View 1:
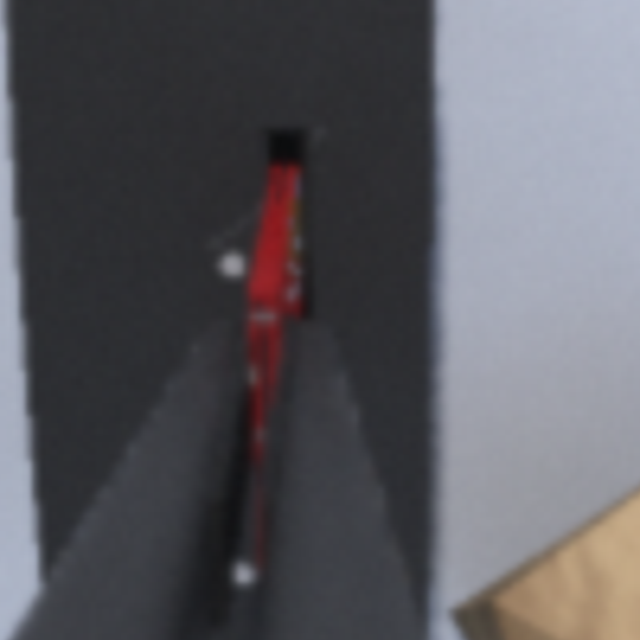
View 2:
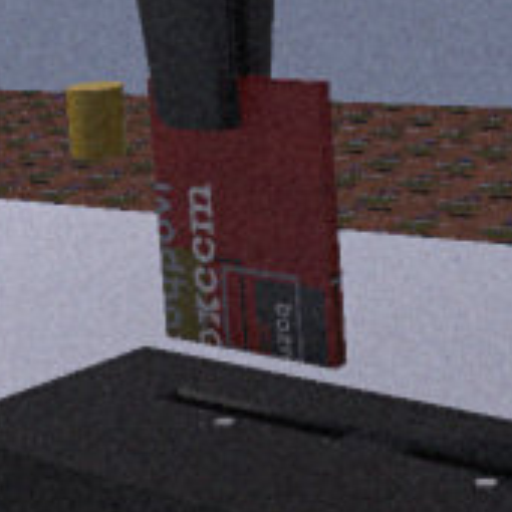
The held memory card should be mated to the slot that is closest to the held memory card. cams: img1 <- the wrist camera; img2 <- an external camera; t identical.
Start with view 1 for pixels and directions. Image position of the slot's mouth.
[287, 264]
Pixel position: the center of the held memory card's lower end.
[287, 293]
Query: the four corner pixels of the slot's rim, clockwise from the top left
[266, 133], [304, 133], [307, 388], [271, 388]
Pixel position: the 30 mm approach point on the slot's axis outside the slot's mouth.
[269, 388]
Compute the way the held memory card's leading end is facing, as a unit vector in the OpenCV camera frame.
[0.00, -0.26, 0.97]
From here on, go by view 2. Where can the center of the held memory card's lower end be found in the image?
[253, 351]
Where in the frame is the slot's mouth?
[253, 412]
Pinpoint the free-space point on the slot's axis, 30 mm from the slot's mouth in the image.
[235, 158]
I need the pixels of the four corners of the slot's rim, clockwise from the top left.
[159, 397], [178, 389], [355, 429], [336, 437]
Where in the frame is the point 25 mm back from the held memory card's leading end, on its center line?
[238, 138]
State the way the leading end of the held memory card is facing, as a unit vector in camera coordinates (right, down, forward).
[0.10, 0.99, 0.14]
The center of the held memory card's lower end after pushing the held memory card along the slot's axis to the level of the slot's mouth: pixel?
[257, 411]
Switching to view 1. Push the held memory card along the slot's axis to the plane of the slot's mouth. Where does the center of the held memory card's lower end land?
[291, 266]
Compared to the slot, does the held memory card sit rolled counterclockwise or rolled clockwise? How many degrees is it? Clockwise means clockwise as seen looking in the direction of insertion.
0°
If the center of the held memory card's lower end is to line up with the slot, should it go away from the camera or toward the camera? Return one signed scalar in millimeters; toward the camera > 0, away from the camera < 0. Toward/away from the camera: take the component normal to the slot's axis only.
0
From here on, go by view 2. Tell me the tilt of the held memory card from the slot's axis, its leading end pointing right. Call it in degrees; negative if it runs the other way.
0
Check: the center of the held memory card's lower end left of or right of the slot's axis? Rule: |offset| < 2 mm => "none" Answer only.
none
